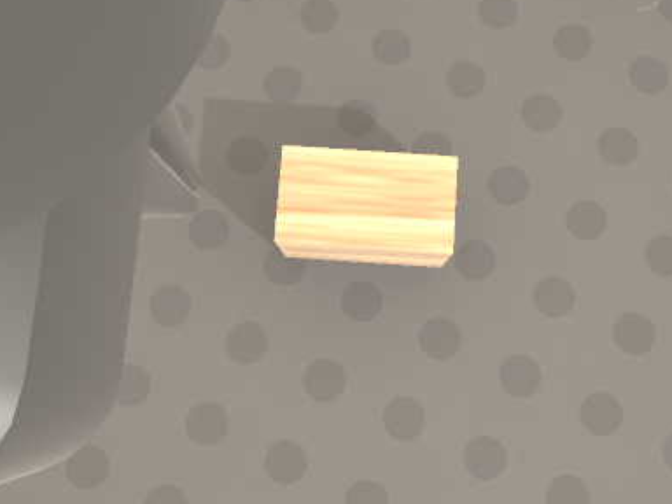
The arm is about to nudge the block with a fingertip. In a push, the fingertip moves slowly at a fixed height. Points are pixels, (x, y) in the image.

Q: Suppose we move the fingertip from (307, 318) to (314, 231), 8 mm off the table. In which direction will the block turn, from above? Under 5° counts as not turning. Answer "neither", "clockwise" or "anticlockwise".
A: clockwise
